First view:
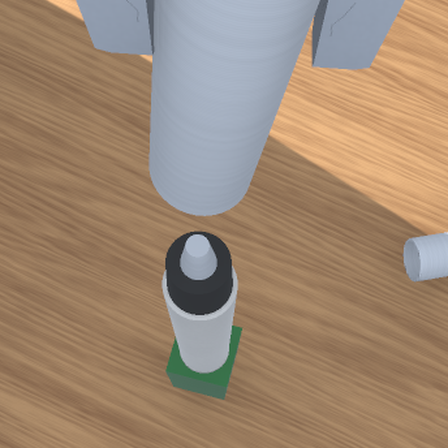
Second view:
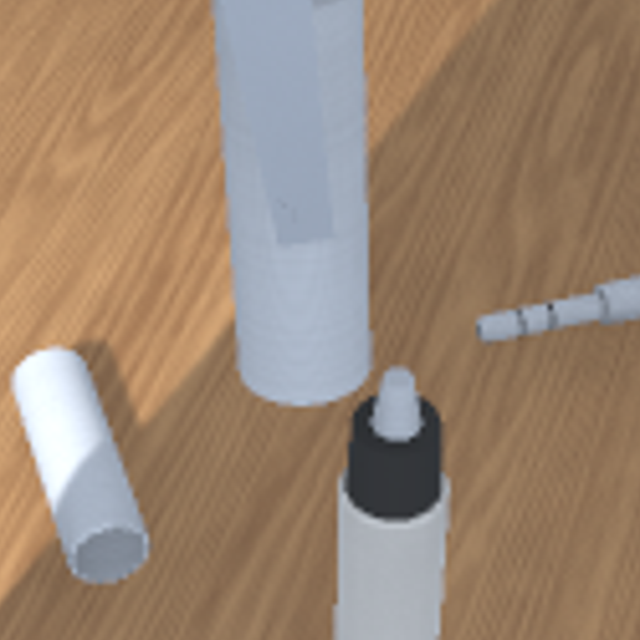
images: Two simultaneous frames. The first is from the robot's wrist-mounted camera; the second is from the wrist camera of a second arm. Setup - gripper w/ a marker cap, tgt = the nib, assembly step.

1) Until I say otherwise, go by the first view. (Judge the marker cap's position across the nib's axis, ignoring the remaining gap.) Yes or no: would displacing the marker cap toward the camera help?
Yes

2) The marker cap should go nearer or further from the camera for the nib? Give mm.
Nearer, 12.5 mm.

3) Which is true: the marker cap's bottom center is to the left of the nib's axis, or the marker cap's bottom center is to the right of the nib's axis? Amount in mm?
Right, 1.2 mm

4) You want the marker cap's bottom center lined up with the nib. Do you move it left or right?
Left

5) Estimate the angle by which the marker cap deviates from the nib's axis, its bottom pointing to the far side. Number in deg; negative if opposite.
-1
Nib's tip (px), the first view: [197, 245]
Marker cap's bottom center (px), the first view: [200, 168]
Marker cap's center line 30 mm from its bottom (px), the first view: [226, 41]
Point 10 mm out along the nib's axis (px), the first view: [195, 221]
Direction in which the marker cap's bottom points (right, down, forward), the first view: [-0.17, 0.20, 0.96]
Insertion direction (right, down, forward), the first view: [-0.05, 0.19, 0.98]
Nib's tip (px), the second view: [398, 378]
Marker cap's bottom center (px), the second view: [304, 367]
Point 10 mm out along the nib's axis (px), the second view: [400, 322]
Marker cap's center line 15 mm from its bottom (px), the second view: [300, 273]
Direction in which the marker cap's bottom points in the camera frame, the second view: [0.06, 0.78, 0.63]
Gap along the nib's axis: 3.2 mm
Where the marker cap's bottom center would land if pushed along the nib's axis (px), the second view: [304, 384]
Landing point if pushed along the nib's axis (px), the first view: [201, 177]

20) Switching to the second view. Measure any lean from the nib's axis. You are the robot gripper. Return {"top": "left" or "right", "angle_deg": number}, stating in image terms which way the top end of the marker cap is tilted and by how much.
{"top": "left", "angle_deg": 2}

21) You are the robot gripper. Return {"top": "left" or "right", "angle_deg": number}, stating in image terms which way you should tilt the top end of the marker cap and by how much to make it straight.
{"top": "right", "angle_deg": 2}

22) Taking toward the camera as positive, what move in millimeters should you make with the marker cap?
-1.5 mm

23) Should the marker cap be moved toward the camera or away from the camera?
away from the camera
